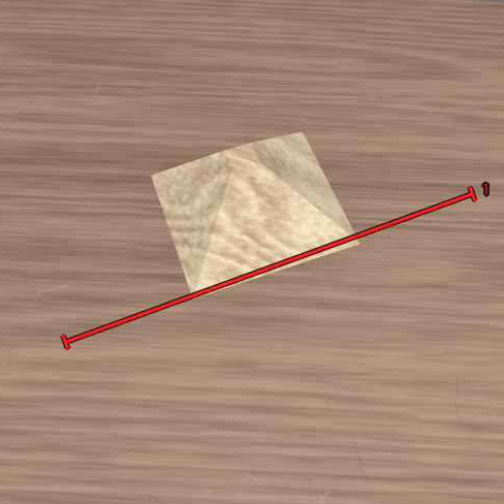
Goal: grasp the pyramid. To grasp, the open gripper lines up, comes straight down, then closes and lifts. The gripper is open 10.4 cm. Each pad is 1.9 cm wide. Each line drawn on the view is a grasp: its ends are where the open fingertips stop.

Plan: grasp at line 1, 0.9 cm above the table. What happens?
The fingers miss it, and close on air.
